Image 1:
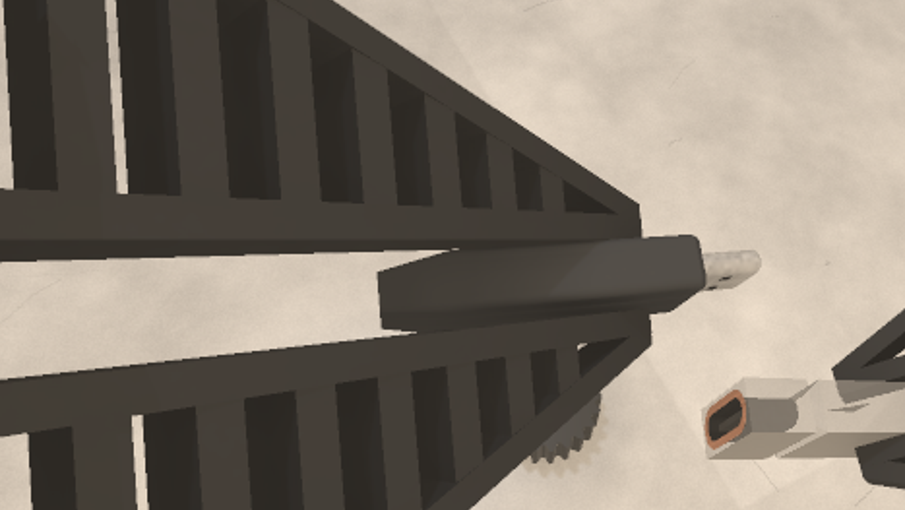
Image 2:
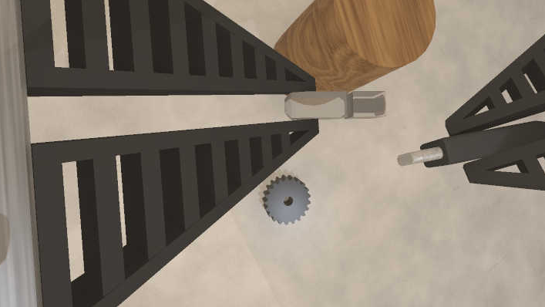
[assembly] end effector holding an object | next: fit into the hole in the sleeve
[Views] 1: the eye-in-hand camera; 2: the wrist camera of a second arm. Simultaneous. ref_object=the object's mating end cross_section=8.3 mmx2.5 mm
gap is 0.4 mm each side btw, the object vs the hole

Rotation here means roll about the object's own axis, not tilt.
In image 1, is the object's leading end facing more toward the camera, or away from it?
Away
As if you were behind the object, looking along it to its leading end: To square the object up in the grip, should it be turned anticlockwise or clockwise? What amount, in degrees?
Clockwise, 13°
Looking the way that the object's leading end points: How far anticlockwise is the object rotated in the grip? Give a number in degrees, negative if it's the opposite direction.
+13
